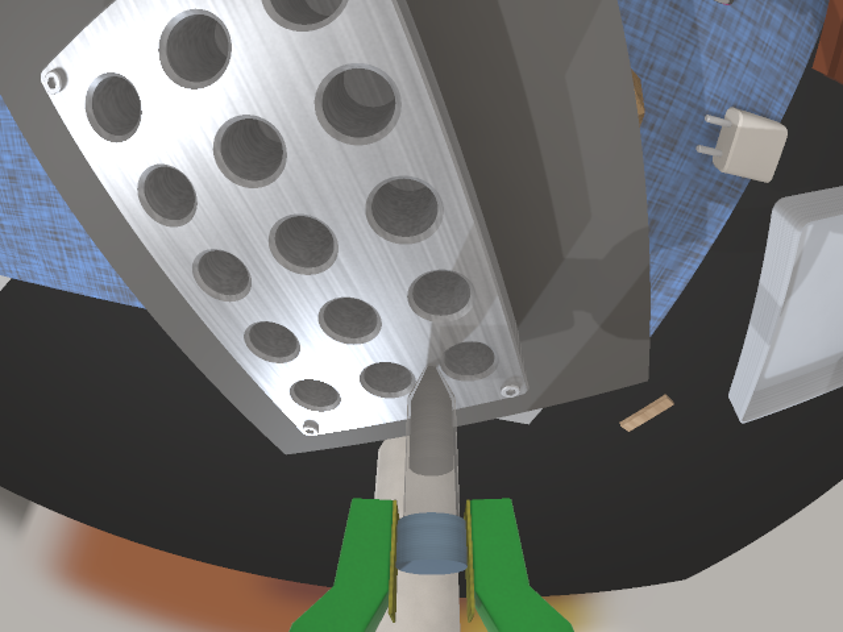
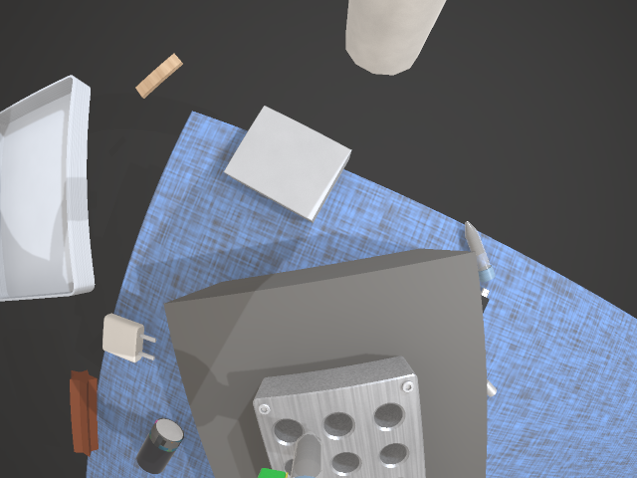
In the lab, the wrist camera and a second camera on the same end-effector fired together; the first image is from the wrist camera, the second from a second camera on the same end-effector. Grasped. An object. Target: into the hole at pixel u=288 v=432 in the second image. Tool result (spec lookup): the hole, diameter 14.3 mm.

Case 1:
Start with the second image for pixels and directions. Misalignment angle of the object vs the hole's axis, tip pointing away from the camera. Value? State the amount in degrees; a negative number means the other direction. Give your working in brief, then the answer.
If it were straight, the object would be seen about 33° from end-on
It's seen about 30° from end-on
Its back end leans 33 - 30 = 3° toward the camera, so its tip points away from the camera
Answer: 3
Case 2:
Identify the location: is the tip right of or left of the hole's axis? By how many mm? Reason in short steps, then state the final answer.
Tip at (310, 433), hole at (288, 432)
Gap along the axis ≈ 0.2 mm
Pushed straight in, it lands at (310, 433)
Its miss has a component of 21.9 px right
Scale that way ≈ 2.03 px/mm
Offset = 21.9 / 2.03 = 10.8 mm
Answer: 10.8 mm right
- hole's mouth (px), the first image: (469, 362)
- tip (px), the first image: (431, 366)
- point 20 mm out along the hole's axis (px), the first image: (474, 421)
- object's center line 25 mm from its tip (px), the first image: (431, 444)
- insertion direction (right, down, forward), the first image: [0.00, -0.66, 0.75]
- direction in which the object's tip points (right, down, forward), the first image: [0.00, -0.70, 0.72]
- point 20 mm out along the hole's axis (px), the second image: (283, 455)
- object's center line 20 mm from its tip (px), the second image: (308, 455)
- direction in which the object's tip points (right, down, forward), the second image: [-0.01, 0.06, 1.00]
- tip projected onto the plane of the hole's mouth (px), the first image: (431, 366)
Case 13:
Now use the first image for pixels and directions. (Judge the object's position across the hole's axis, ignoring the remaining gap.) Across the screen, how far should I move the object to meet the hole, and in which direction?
10.8 mm to the right
